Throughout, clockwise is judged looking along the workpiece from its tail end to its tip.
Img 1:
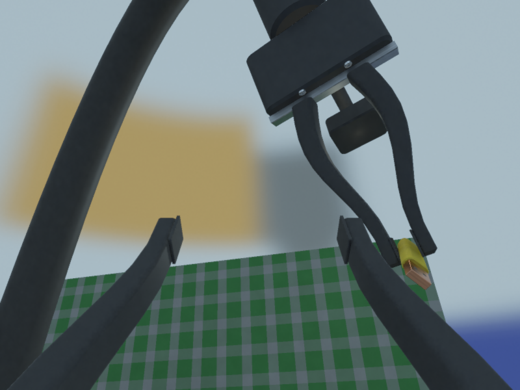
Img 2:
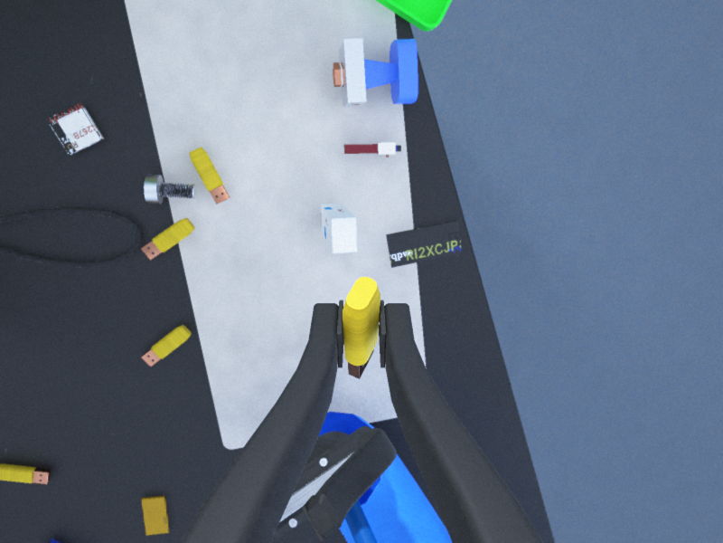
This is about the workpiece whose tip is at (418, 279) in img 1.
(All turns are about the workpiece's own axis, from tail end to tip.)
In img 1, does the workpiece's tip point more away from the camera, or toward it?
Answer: toward
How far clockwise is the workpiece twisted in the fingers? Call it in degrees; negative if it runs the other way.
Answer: 26
